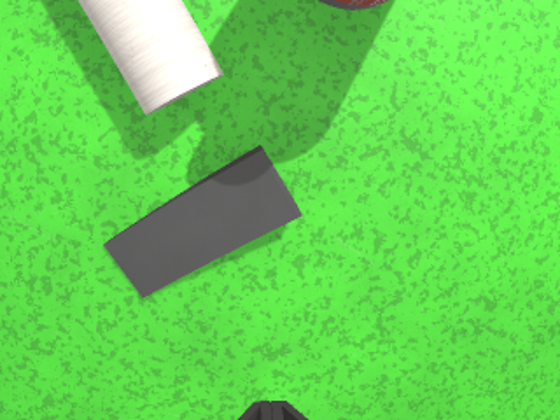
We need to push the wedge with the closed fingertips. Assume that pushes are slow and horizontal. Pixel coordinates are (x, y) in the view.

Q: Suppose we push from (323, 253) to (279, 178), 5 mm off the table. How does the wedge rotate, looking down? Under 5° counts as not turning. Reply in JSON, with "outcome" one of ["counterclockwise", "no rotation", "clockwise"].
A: {"outcome": "counterclockwise"}
